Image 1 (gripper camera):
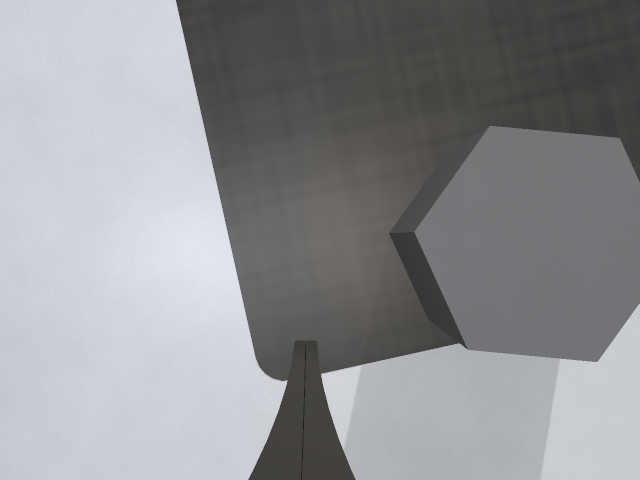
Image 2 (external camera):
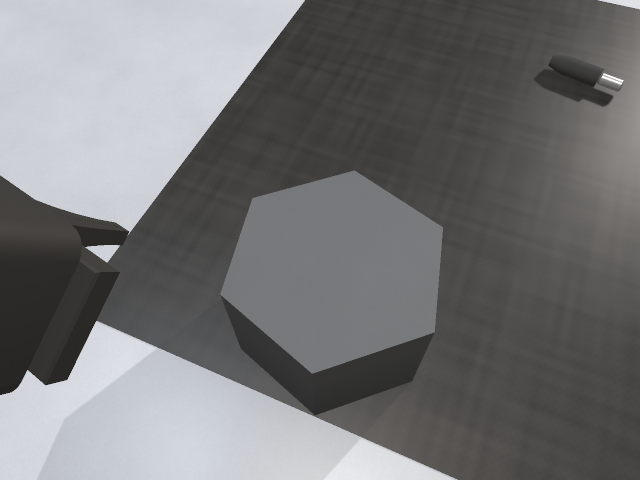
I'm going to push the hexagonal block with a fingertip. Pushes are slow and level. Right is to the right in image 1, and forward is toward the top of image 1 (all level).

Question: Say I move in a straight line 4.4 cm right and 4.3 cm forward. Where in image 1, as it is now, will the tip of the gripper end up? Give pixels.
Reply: [461, 193]

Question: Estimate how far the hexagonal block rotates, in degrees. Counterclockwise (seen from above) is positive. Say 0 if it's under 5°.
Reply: -24

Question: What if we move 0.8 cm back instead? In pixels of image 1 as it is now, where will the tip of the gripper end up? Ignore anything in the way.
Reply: [306, 373]

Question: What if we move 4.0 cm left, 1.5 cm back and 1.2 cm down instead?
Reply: [177, 384]

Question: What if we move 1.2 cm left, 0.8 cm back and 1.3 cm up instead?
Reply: [254, 391]

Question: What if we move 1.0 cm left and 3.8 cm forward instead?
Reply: [271, 209]

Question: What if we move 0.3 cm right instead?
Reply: [316, 345]

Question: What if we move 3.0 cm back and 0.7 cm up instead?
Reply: [305, 464]
